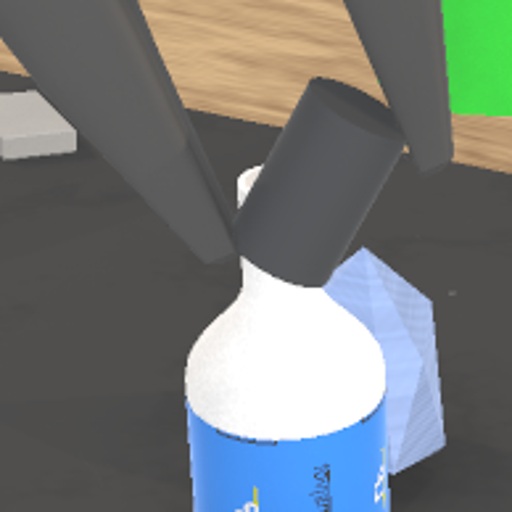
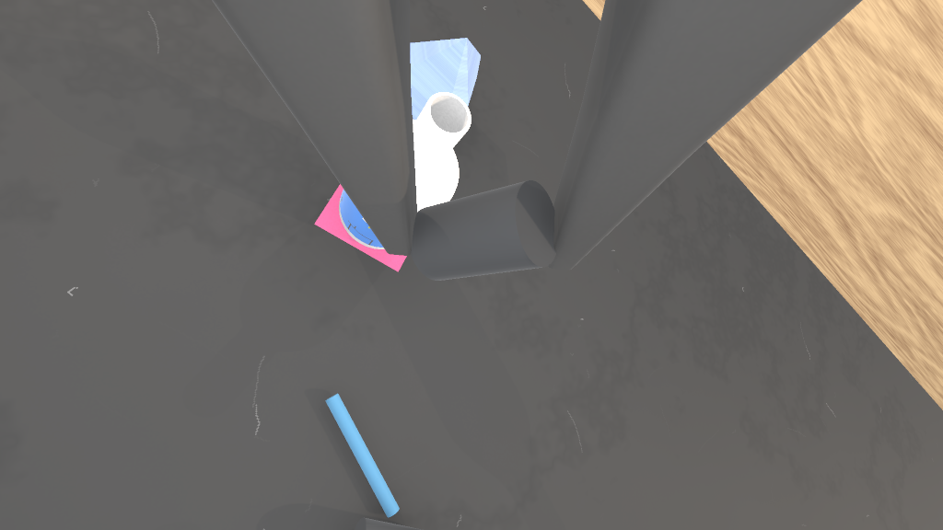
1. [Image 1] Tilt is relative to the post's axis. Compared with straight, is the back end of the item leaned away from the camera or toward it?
Away from the camera

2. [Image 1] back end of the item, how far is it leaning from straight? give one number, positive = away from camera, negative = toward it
+4°

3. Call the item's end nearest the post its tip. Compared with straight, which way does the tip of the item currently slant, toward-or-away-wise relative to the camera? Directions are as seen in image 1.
Toward the camera

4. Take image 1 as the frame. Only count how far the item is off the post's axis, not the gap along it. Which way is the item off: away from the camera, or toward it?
toward

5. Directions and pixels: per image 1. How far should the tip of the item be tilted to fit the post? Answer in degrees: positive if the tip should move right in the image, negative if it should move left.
+29°

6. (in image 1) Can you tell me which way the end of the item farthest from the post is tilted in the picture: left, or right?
Right
